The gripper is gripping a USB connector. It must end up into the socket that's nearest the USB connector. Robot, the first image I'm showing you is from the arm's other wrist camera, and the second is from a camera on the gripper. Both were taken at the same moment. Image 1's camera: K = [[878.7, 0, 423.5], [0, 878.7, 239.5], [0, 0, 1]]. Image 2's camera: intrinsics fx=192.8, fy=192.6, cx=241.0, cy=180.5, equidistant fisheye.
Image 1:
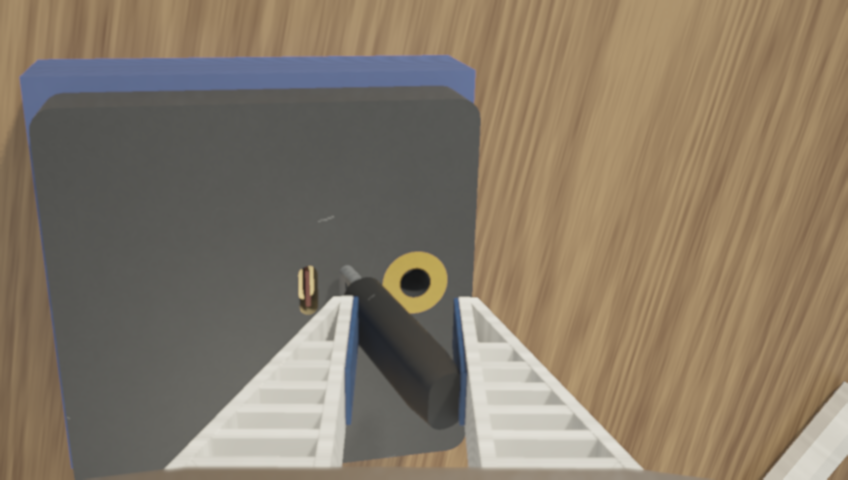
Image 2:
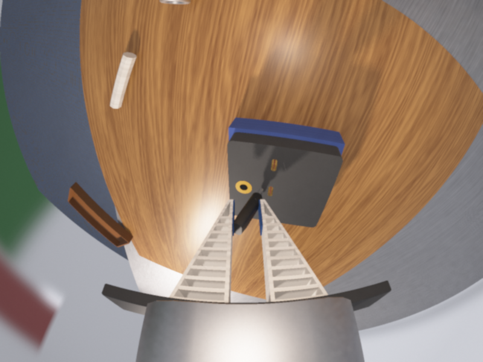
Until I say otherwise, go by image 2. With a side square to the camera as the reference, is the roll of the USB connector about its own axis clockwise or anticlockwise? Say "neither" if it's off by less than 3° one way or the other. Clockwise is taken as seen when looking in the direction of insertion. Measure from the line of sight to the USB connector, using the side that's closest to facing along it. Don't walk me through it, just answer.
anticlockwise
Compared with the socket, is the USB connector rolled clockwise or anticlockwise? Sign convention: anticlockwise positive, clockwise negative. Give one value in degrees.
1
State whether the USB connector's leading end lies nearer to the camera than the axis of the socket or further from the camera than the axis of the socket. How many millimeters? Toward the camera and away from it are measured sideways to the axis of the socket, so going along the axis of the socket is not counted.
1 mm further
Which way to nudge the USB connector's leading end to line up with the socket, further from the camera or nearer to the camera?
nearer
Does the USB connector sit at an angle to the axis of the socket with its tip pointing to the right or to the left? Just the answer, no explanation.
right
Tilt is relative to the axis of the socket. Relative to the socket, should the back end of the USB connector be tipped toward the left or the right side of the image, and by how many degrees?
Toward the right side, 14 degrees
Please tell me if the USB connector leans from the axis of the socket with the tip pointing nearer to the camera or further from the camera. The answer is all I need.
further
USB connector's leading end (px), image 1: x=345, y=286
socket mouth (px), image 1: x=308, y=290
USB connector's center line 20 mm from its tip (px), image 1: x=395, y=342
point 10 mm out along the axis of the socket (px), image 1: x=316, y=314
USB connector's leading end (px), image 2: x=261, y=192
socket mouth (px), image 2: x=270, y=191
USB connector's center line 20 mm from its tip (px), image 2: x=249, y=210
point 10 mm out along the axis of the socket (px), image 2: x=268, y=201
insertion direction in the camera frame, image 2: [0.22, -0.63, 0.75]
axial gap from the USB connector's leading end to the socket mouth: 2 mm
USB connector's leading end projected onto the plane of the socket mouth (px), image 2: x=261, y=191
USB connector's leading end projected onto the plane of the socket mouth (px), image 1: x=344, y=282
